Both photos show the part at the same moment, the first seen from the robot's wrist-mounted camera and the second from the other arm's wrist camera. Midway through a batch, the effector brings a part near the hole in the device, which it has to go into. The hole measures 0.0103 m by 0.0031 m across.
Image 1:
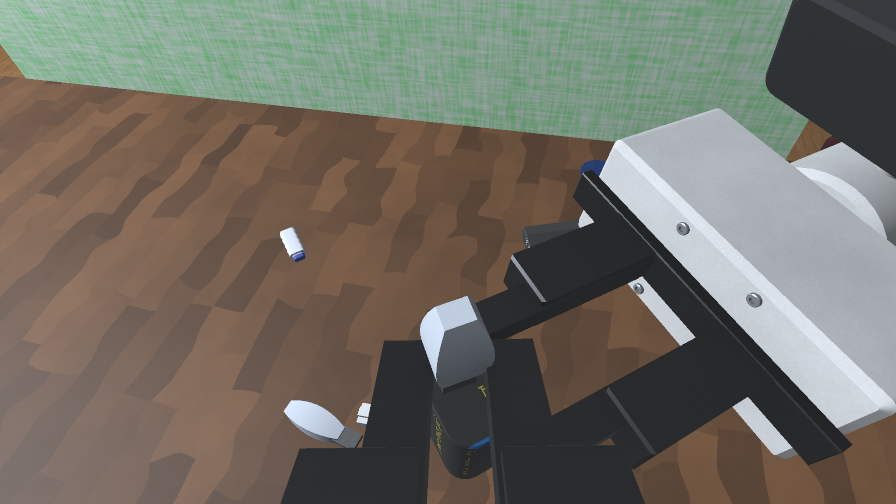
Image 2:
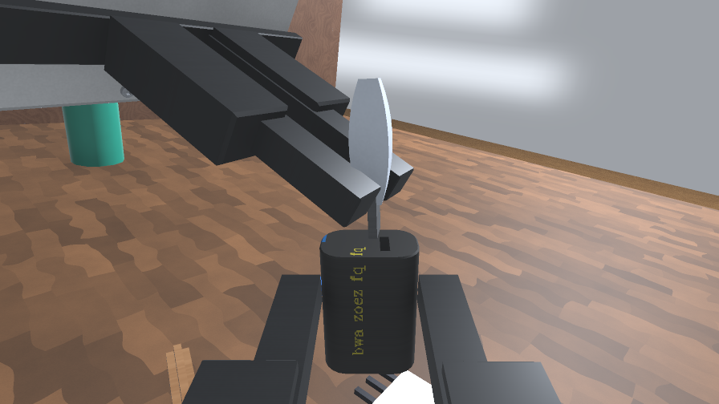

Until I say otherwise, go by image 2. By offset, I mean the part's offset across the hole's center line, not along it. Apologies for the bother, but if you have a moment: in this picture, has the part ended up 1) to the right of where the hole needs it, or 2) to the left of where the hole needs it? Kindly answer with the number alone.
2

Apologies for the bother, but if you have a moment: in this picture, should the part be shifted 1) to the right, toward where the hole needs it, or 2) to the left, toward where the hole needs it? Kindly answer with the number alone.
1

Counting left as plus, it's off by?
3.3 mm

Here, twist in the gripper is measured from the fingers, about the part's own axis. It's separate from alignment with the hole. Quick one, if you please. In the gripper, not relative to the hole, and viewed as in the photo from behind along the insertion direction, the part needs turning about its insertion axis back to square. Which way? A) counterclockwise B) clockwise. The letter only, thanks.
B

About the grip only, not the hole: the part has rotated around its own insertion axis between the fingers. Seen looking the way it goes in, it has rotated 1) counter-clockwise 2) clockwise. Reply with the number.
1

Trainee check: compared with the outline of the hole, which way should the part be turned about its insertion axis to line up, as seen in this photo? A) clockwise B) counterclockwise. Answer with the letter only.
B

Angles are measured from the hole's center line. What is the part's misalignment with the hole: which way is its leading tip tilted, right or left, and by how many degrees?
Right, 1.9 degrees

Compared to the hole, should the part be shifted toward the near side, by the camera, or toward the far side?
Toward the near side, 2.4 mm.

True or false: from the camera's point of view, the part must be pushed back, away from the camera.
False

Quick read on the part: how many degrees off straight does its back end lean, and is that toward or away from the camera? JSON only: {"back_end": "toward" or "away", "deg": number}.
{"back_end": "away", "deg": 2.9}

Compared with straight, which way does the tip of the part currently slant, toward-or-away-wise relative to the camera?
Toward the camera
